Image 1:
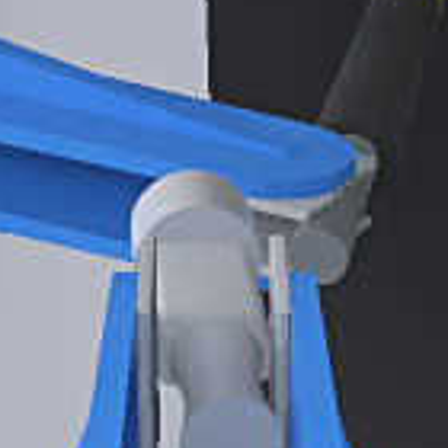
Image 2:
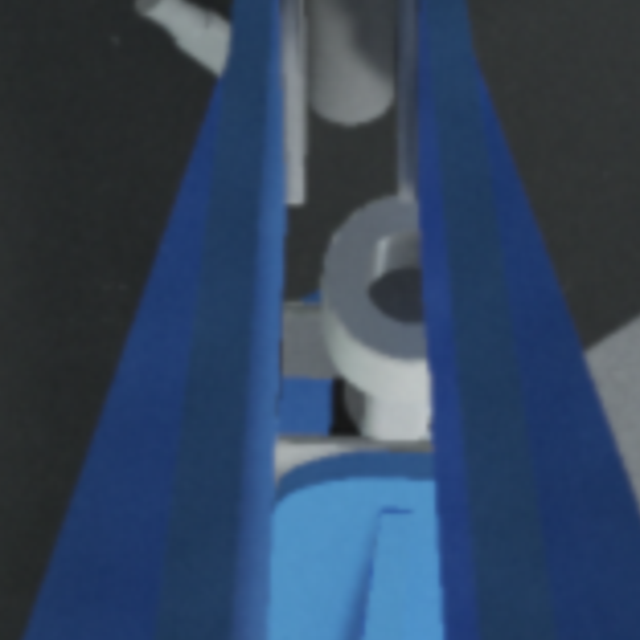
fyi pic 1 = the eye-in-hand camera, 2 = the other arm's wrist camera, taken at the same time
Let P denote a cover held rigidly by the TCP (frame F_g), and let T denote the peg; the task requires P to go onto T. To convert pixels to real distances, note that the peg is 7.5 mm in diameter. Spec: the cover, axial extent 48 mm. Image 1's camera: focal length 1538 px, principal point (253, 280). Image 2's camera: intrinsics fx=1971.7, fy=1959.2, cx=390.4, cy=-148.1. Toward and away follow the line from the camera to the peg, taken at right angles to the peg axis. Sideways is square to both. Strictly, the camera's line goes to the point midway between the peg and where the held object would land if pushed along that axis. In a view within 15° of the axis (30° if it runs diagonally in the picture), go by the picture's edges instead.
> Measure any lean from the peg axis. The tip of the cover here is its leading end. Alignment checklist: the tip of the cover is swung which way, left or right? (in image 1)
left
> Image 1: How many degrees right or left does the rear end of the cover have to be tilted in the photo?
16° left.
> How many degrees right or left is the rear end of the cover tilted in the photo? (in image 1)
16° right.
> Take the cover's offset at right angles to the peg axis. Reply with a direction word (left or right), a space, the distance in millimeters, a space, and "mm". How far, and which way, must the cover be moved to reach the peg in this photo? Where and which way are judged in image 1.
right 16.0 mm
